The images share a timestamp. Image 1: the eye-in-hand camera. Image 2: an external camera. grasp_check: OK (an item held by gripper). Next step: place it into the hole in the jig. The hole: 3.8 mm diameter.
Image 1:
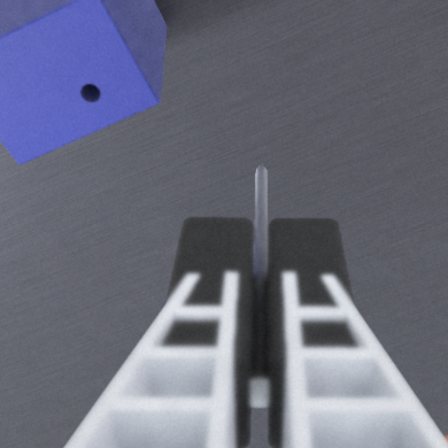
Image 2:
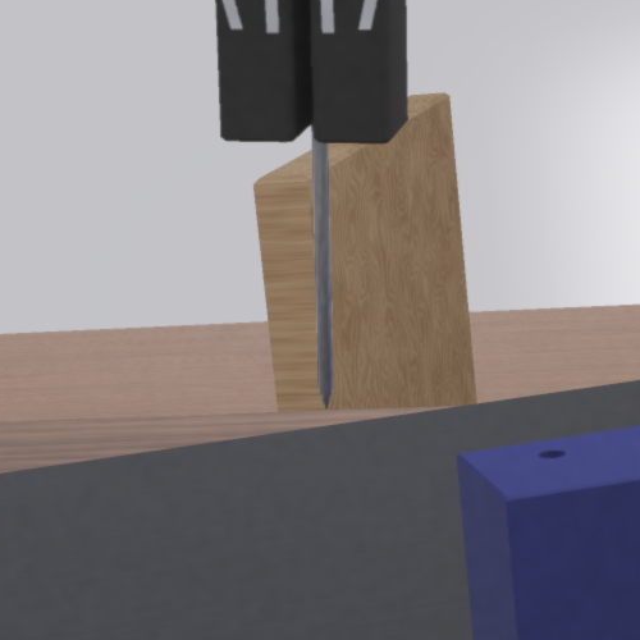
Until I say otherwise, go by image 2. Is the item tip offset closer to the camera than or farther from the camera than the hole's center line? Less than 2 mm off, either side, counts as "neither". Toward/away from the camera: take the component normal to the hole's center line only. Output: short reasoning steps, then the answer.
Image 2: leading end at (326, 408), hole at (552, 454)
Image 1: leading end at (261, 164), hole at (90, 93)
Let g be the gap along the axis, d the offset away from image 2's camera, and s the offset to the right in image 2
s ≈ -30.1 mm
In image 2 it looks 8.8 mm out along the axis: 0.96 g + 0.27 d + 0.02 s = 8.8
In image 1 it looks 1.5 mm out along the axis: 0.41 g + 0.76 d + 0.51 s = 1.5
Solving: g = 4.2 mm, d = 19.9 mm
=> farther

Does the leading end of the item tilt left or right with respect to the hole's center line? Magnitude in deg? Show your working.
Leading end at (326, 408)
30 mm back along its center line: (321, 202)
If it were straight, that would be at (304, 200)
The difference has a component of 17.3 px right
At about 7.21 px/mm, that's 17.3 / 7.21 = 2.4 mm
Its tail end leans asin(2.4 / 30) = 5° that way, so its leading end points left
=> 5° left

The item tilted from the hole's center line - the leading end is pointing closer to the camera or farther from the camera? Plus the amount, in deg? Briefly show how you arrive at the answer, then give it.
If it were straight, the item would be seen about 76° from end-on
It's seen about 71° from end-on
Its tail end leans 76 - 71 = 5° closer to the camera, so its leading end points farther from the camera
=> 5° farther

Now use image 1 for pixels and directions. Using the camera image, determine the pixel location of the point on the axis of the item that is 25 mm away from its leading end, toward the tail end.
(260, 225)

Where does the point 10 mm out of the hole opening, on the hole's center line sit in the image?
(83, 115)

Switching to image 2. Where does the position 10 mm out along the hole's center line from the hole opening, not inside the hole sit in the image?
(546, 380)

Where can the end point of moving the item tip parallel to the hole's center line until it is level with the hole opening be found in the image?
(329, 435)

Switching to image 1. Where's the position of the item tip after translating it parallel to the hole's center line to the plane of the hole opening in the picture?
(259, 155)
